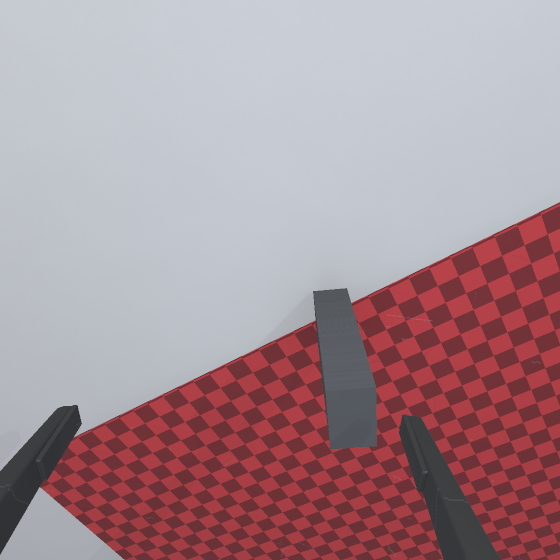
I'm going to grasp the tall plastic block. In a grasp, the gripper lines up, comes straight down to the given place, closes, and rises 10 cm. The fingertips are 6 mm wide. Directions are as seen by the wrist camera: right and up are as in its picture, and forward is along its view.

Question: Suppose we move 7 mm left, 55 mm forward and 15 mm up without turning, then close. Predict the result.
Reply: A finger hits the tall plastic block on the way in.

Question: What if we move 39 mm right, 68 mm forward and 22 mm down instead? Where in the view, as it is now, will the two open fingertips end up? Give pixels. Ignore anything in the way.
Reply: [250, 413] and [445, 418]

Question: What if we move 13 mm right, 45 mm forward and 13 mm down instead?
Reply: [174, 409] and [398, 415]
